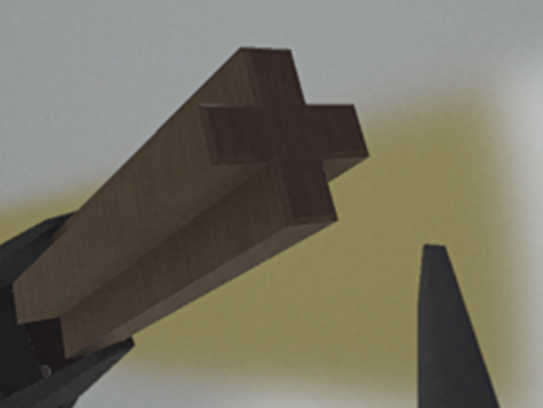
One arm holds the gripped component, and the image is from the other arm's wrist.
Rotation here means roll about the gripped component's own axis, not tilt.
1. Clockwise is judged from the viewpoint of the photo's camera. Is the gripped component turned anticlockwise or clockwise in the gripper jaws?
Clockwise
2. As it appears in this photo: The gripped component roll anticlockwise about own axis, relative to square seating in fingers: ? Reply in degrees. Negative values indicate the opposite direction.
-12
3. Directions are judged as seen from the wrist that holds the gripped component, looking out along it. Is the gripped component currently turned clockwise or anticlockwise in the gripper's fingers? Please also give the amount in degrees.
12° anticlockwise
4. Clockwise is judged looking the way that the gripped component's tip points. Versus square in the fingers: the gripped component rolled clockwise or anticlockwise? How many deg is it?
12° anticlockwise
